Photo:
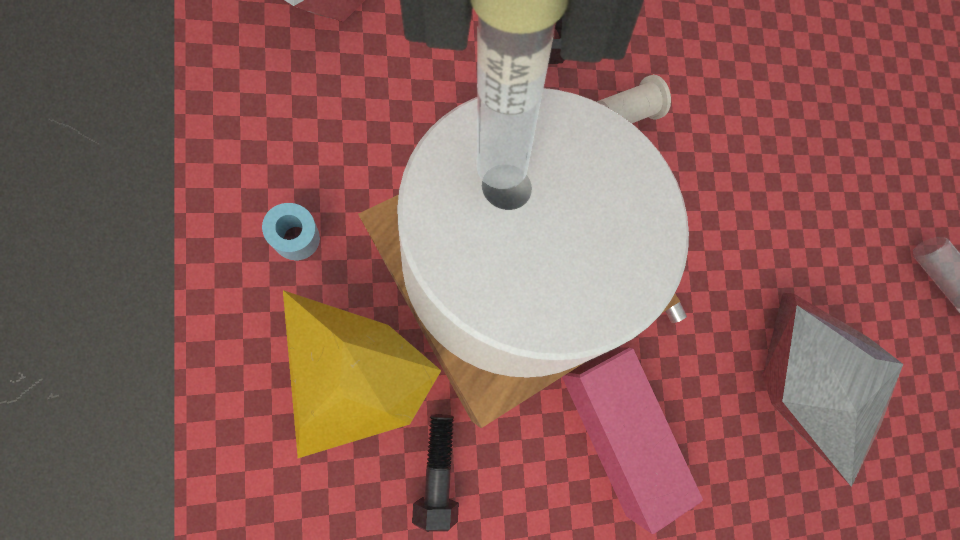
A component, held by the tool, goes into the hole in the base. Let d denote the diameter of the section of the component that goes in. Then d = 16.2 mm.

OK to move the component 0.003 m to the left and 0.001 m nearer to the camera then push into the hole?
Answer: No. That move goes the wrong way. Swing the component's back end 6.1° to the right, pivoting on its tip. Shift the component 0.003 m to the right and 0.001 m nearer to the camera. Then guide it straight in.
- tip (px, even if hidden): (502, 168)
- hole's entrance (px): (506, 186)
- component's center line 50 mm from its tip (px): (513, 49)
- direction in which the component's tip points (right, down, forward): [-0.01, 0.32, 0.95]
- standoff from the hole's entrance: 0.008 m
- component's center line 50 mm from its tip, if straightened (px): (536, 54)
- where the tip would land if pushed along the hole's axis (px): (498, 180)
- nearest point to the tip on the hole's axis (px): (511, 174)
